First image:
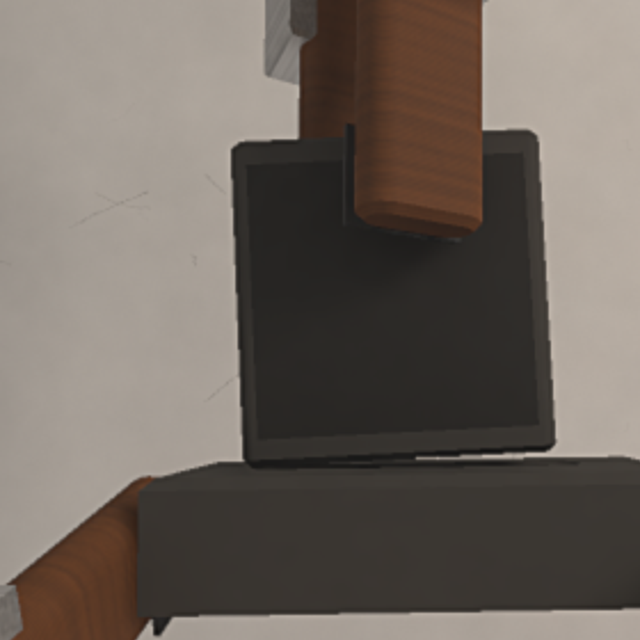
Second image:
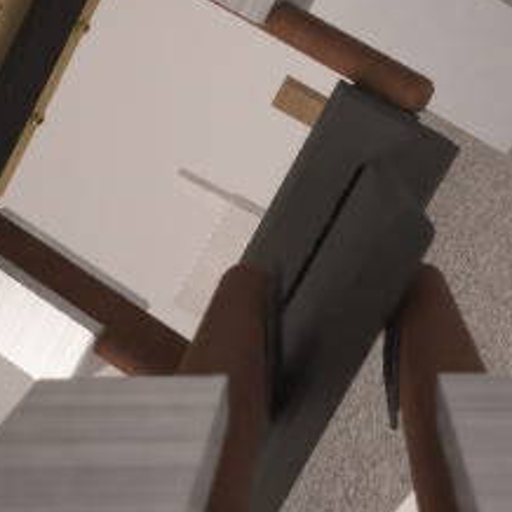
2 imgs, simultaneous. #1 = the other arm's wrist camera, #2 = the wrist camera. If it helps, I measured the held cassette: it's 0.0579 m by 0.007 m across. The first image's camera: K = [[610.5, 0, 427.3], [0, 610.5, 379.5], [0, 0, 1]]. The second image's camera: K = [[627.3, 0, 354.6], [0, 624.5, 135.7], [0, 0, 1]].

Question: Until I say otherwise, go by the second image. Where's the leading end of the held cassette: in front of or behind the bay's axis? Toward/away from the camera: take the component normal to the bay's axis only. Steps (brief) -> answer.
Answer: The second image: leading end at (328, 261), bay at (322, 269)
The first image: leading end at (400, 458), bay at (416, 465)
Let g be the gap along the axis, d the offset away from the second image's camera, and s the offset to the right in the second image
s ≈ 1.6 mm
In the second image it looks -2.0 mm out along the axis: 0.35 g + 0.94 d - 0.01 s = -2.0
In the first image it looks 1.2 mm out along the axis: 1.0 g + 0.04 d + 0.08 s = 1.2
Solving: g = 1.2 mm, d = -2.5 mm
Final answer: In front
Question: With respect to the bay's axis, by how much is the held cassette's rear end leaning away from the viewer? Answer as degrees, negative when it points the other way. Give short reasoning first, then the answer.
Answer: Leading end at (328, 261)
50 mm back along its center line: (329, 351)
If it were straight, that would be at (328, 363)
The difference has a component of 11.4 px toward the viewer
At about 5.57 px/mm, that's 11.4 / 5.57 = 2.0 mm
Its rear end leans asin(2.0 / 50) = 2° that way, so its leading end points away from the viewer
Final answer: -2
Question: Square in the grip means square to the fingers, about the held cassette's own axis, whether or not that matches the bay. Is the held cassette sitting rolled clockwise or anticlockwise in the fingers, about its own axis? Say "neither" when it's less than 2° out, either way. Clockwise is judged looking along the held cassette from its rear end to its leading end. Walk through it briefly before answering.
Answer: Across its leading end, its midline runs from (320, 257) to (335, 264)
Square in the fingers, that would run from (319, 261) to (336, 261)
So it's rolled about 28° clockwise
Final answer: Clockwise
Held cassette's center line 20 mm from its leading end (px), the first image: (395, 351)
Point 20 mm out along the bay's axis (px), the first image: (415, 357)
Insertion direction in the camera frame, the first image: [0.01, 1.00, -0.05]
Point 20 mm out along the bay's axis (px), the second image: (320, 301)
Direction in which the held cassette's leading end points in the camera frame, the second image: [-0.05, -0.11, 0.99]
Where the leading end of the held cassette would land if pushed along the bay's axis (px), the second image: (328, 259)
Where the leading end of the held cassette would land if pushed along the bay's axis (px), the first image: (400, 465)
